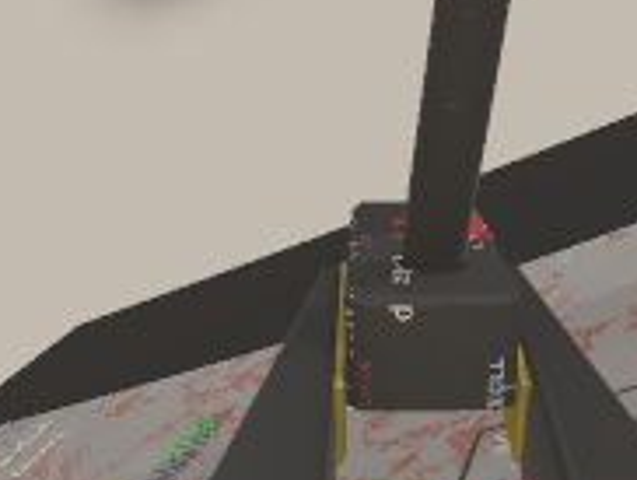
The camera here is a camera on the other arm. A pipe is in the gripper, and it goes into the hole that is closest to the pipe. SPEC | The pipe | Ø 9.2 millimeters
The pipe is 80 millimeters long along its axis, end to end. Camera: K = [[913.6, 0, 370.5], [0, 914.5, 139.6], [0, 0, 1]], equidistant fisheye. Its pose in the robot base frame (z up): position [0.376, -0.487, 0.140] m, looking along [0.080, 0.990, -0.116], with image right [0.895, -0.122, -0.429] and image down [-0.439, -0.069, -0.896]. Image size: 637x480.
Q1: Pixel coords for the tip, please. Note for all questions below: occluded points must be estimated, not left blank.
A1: [431, 253]

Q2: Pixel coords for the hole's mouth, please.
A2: [433, 263]

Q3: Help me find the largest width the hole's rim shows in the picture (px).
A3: 69 px

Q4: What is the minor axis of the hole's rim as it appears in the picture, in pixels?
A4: 19 px

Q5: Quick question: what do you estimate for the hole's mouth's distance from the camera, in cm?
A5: 13.1 cm

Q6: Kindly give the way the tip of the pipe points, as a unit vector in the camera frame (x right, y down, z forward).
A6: [-0.10, 0.87, 0.48]

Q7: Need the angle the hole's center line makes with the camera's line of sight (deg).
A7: 74 deg

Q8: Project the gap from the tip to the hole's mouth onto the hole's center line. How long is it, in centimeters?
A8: 0.21 cm

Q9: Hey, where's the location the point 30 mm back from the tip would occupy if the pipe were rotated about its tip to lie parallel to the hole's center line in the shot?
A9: [434, 37]

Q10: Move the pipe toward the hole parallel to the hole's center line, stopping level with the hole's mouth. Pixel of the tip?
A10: [431, 267]

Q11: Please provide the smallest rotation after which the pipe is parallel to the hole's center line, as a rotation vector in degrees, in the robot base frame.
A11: [-19, -3, 9]

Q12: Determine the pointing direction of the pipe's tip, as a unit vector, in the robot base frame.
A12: [-0.43, 0.42, -0.80]

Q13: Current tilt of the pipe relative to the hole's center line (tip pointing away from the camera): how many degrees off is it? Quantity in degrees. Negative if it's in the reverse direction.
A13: 20

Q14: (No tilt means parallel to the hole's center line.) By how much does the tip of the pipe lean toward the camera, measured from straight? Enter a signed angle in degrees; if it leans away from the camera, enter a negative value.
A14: -20°

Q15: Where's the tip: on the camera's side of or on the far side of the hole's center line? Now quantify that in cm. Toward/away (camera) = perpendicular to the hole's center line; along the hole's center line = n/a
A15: Camera's side, 0.23 cm

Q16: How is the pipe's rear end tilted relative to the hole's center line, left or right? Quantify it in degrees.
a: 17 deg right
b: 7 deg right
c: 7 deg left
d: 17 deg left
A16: b

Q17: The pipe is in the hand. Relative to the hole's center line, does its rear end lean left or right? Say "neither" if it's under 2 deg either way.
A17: Right

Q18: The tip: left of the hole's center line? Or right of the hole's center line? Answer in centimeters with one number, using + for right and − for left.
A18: -0.02

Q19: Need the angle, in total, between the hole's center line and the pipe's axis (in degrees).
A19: 21 deg
